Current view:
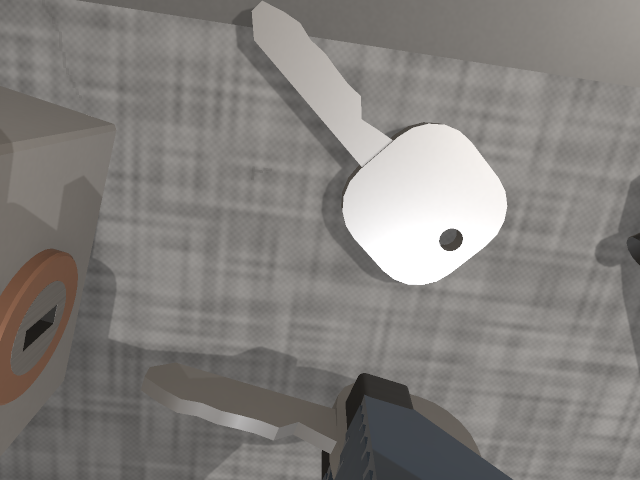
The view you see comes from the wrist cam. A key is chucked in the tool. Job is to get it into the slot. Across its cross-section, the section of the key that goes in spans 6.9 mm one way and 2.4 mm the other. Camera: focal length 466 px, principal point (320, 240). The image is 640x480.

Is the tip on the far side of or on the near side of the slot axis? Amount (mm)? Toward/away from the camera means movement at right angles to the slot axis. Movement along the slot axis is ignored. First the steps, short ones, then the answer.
Tip at (145, 378), slot at (40, 326)
Gap along the axis ≈ 15.0 mm
Pushed straight in, it lands at (35, 348)
Its miss has a component of 4.2 px to the far side
Scale that way ≈ 2.7 px/mm
Offset = 4.2 / 2.7 = 1.6 mm
=> Far side, 1.6 mm
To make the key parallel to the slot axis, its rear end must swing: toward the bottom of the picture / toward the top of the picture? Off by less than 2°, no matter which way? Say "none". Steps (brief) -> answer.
Tip at (145, 378)
20 mm back along its center line: (282, 417)
If it were straight, that would be at (282, 415)
The difference has a component of 2.3 px toward the bottom of the picture
At about 7.44 px/mm, that's 2.3 / 7.44 = 0.3 mm
Its rear end leans asin(0.3 / 20) = 1° that way, so its tip points toward the top of the picture
=> none
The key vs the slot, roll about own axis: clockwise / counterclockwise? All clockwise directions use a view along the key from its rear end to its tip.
Counterclockwise
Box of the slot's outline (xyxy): [22, 303, 57, 352]
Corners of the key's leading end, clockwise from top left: (149, 367), (145, 380), (140, 390), (144, 376)
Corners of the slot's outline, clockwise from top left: (25, 330), (57, 303), (53, 323), (22, 352)
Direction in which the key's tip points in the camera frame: [-0.94, -0.32, -0.13]
